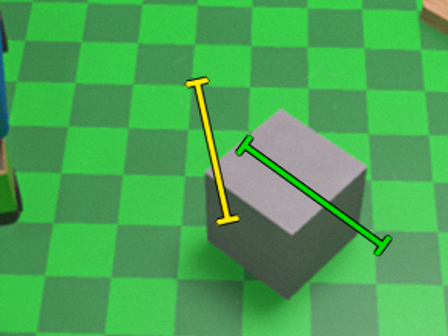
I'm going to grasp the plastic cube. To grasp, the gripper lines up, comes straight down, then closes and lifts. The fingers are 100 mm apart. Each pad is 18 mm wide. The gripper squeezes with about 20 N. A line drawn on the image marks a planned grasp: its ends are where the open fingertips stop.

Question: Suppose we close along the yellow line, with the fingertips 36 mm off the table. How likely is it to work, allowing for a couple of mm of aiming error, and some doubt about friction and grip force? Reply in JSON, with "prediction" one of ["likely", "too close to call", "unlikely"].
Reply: {"prediction": "unlikely"}
